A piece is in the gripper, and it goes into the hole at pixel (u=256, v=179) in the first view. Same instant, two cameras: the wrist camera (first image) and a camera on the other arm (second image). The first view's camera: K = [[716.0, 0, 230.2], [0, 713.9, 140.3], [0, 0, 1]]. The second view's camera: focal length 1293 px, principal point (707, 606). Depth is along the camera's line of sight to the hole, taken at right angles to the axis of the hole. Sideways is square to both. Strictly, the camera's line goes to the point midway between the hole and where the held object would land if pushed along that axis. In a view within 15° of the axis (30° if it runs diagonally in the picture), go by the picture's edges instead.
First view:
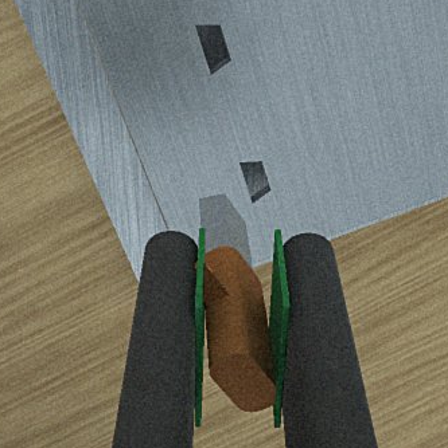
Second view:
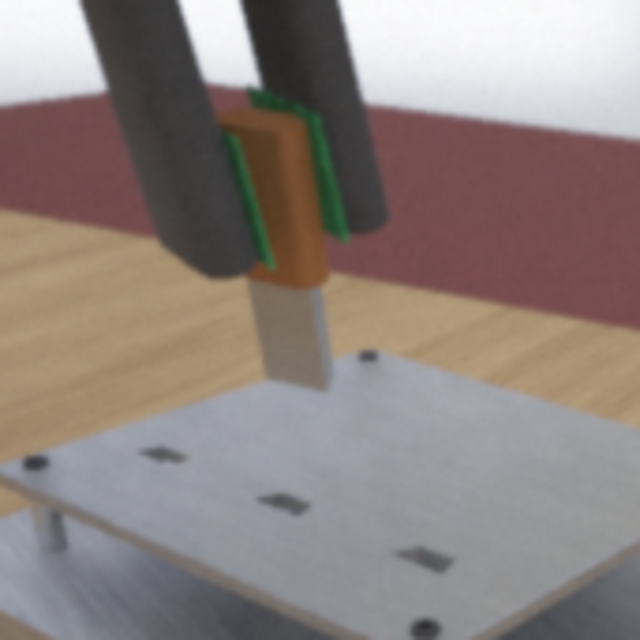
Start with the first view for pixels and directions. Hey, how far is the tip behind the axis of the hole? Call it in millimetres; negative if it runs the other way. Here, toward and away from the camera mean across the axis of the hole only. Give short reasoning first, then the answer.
The first view: tip at (224, 212), hole at (256, 179)
The second view: tip at (305, 379), hole at (427, 558)
Let g be the gap along the axis, d the offset away from the first view's camera, and s the offset to the right in the first view
s ≈ -8.4 mm
In the first view it looks 2.7 mm out along the axis: 0.52 g + 0.86 d + 0.04 s = 2.7
In the second view it looks 27.2 mm out along the axis: 0.89 g - 0.3 d + 0.34 s = 27.2
Solving: g = 29.0 mm, d = -14.0 mm
So: -14.0

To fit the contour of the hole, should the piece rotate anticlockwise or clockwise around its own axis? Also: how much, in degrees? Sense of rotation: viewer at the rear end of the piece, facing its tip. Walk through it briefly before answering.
Across its tip, its midline runs from (214, 217) to (234, 207)
Matched to the hole, that would run from (213, 215) to (235, 209)
So it's rolled about 14° anticlockwise
So: 14° clockwise

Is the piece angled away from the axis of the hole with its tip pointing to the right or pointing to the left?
right

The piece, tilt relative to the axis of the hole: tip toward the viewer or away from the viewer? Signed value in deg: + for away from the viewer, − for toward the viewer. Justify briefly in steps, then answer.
Tip at (224, 212)
30 mm back along its center line: (239, 340)
If it were straight, that would be at (264, 319)
The difference has a component of 10.9 px away from the viewer
At about 5.43 px/mm, that's 10.9 / 5.43 = 2.0 mm
Its rear end leans asin(2.0 / 30) = 4° that way, so its tip points toward the viewer
So: -4
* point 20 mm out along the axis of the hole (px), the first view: (279, 226)
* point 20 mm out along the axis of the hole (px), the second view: (419, 440)
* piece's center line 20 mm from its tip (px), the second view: (282, 250)
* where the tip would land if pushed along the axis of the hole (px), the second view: (323, 555)
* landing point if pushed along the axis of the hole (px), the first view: (198, 144)

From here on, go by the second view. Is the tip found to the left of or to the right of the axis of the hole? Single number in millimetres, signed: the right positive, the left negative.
-15.9
